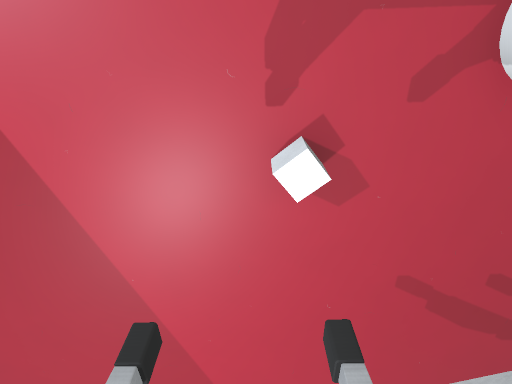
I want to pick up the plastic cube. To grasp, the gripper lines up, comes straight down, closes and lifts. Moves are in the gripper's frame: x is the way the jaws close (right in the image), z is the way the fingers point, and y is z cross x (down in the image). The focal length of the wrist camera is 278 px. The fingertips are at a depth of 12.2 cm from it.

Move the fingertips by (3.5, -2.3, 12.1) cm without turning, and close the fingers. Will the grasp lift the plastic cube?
Yes

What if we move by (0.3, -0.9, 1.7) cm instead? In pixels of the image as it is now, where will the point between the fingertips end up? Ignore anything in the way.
(248, 285)

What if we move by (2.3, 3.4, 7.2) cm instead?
(280, 272)
